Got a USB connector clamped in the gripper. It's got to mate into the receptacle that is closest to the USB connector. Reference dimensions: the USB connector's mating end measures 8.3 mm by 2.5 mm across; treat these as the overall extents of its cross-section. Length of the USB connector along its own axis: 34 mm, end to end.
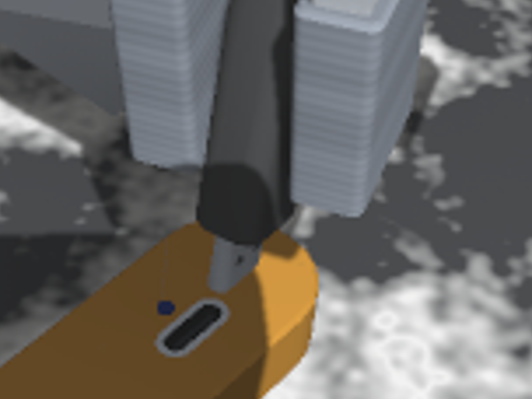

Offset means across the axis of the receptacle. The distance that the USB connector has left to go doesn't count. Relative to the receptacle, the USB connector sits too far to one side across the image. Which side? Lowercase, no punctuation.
right
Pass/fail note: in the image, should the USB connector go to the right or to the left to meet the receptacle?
To the left
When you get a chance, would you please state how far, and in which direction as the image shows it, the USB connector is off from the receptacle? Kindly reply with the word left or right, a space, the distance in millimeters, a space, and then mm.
right 4.3 mm
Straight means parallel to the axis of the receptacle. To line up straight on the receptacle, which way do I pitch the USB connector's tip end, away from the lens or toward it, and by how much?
Away from the lens, 10°
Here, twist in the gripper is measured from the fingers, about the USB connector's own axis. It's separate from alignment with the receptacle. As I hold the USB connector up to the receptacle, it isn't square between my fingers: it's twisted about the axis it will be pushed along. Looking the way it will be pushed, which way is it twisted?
Clockwise
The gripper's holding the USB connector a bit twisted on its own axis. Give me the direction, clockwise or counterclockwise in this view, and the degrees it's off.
Clockwise, 9°
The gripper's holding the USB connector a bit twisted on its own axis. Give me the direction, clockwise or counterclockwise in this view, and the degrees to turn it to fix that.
Counterclockwise, 9°
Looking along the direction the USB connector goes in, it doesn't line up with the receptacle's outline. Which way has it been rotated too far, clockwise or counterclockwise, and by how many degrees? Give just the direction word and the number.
counterclockwise 8
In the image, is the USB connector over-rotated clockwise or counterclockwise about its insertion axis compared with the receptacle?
counterclockwise
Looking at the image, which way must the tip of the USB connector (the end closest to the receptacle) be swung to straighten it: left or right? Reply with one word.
right
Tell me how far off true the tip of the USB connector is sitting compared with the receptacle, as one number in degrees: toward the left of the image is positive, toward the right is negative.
7°
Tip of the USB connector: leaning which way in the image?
Left
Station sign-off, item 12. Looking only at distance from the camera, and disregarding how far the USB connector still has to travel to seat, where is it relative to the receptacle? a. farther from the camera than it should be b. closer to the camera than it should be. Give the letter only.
a
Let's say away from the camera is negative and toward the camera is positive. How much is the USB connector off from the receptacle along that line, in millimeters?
-1.1 mm
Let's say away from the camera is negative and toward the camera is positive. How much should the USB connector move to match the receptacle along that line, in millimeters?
+1.1 mm
